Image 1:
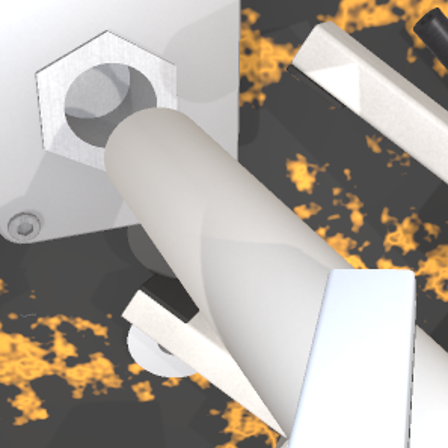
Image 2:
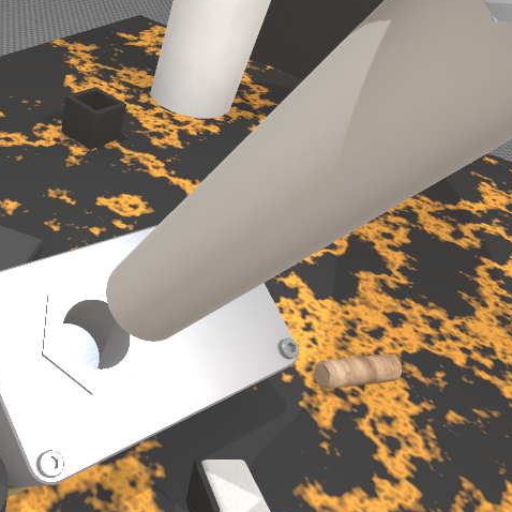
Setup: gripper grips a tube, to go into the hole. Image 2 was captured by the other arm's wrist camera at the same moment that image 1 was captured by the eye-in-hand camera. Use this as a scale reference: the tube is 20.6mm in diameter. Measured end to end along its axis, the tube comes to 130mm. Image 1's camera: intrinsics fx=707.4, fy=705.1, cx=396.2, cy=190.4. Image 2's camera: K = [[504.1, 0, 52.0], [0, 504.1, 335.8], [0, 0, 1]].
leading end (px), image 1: (156, 154)
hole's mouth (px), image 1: (112, 106)
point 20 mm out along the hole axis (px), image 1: (137, 134)
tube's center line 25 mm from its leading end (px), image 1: (198, 203)
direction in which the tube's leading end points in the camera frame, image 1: [-0.56, -0.39, 0.74]
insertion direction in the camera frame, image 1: [-0.57, -0.39, 0.72]
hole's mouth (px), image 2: (97, 333)
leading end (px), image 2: (146, 299)
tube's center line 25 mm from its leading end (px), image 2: (211, 249)
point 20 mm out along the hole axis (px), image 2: (128, 309)
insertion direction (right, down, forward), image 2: [-0.32, 0.29, 0.90]
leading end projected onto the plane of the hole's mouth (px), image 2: (95, 337)
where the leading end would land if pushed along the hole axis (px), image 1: (116, 109)
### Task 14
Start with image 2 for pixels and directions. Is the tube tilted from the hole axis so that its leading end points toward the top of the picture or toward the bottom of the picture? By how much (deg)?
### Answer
1° down
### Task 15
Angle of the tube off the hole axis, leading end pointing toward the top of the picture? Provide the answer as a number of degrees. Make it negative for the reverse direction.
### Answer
-1
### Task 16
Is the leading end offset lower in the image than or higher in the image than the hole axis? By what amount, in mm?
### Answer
1.1 mm lower
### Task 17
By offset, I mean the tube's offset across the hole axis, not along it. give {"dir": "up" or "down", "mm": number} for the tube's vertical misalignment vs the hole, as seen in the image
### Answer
{"dir": "down", "mm": 1.1}
